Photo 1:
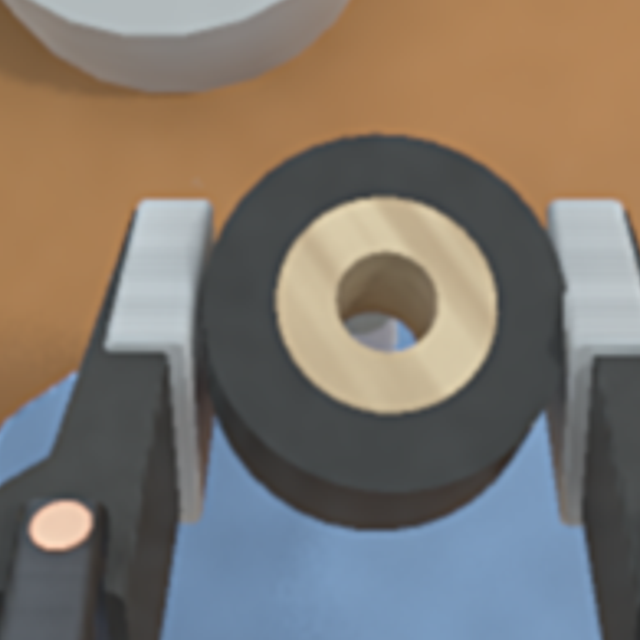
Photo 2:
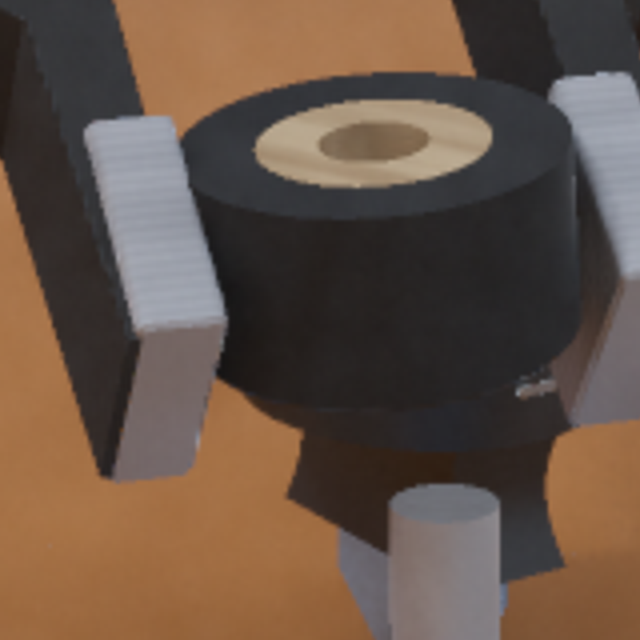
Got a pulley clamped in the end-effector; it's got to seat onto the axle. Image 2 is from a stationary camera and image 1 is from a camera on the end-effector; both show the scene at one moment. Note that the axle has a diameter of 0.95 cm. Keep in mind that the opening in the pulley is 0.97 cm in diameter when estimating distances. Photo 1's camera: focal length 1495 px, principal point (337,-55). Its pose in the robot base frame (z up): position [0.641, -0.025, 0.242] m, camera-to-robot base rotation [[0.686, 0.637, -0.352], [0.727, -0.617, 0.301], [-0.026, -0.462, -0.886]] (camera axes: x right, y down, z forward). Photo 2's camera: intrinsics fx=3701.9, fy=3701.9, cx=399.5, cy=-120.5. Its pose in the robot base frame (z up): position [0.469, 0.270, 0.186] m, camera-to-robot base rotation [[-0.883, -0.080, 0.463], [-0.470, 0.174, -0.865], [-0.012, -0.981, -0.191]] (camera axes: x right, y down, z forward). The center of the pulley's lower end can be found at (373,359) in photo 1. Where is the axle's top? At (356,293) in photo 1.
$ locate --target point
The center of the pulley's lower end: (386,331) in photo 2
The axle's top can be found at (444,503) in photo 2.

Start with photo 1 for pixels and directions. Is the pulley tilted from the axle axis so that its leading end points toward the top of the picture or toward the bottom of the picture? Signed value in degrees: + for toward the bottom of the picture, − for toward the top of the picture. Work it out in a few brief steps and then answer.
Leading end at (373,359)
10 mm back along its center line: (380,327)
If it were straight, that would be at (372,336)
The difference has a component of 9.0 px toward the top of the picture
At about 10.32 px/mm, that's 9.0 / 10.32 = 0.9 mm
Its tail end leans asin(0.9 / 10) = 5° that way, so its leading end points toward the bottom of the picture
Final answer: 5

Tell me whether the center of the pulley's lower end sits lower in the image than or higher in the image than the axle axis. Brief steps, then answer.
Leading end at (373,359), axle at (356,293)
Gap along the axis ≈ 12.5 mm
Pushed straight on, it lands at (373,383)
Its miss has a component of 89.8 px toward the bottom of the picture
Scale that way ≈ 8.98 px/mm
Offset = 89.8 / 8.98 = 10.0 mm
Final answer: lower

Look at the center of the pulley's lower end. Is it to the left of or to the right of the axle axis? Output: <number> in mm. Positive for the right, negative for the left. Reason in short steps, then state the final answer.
Leading end at (373,359), axle at (356,293)
Gap along the axis ≈ 12.5 mm
Pushed straight on, it lands at (373,383)
Its miss has a component of 16.1 px to the right
Scale that way ≈ 8.91 px/mm
Offset = 16.1 / 8.91 = 1.8 mm
Final answer: 1.8
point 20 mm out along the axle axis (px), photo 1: (353,243)
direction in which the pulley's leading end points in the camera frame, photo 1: [-0.05, 0.54, 0.84]
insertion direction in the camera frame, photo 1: [0.03, 0.46, 0.89]
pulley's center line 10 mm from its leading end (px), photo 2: (379,225)
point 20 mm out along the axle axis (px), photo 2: (442,278)
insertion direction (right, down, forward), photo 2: [0.01, 0.98, 0.19]
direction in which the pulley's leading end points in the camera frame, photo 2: [0.06, 0.95, 0.30]
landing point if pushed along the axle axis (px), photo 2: (387,467)

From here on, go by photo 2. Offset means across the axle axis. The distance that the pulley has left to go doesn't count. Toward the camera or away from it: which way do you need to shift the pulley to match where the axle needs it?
Toward
